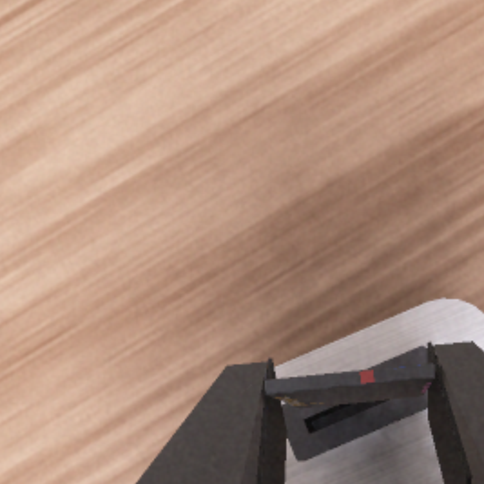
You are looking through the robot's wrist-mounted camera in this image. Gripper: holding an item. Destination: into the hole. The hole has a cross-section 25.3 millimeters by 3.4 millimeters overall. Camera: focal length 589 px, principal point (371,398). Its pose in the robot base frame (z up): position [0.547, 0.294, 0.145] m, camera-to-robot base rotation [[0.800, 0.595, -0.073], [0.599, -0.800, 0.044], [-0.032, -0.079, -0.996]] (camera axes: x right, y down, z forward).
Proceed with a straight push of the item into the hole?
No. Turn the item 17.4 degrees anticlockwise, as seen from its top. Then push it straight in.
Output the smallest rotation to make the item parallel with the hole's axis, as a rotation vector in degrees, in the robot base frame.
[0, 0, 0]
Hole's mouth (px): (361,403)
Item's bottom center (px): (360,397)
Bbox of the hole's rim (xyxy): [303, 372, 419, 434]
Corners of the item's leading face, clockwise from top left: (299,398), (421,385), (422,396), (300,408)
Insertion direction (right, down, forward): [0.03, 0.08, 1.00]
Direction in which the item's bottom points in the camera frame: [0.03, 0.08, 1.00]
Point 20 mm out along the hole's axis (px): (355,395)
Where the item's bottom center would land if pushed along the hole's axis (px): (363,401)
